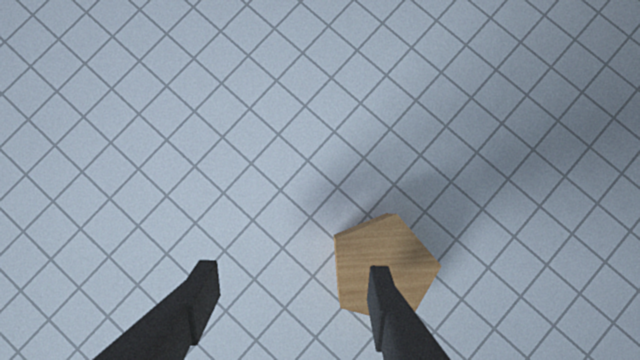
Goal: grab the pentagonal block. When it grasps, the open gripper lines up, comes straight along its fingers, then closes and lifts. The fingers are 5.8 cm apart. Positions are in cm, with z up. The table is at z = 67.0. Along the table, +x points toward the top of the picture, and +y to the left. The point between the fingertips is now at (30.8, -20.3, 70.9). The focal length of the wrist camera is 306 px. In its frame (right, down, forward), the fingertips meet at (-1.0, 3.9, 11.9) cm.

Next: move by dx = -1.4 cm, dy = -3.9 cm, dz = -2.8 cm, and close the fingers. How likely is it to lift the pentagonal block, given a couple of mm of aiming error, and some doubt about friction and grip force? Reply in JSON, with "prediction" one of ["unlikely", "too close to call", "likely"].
{"prediction": "likely"}
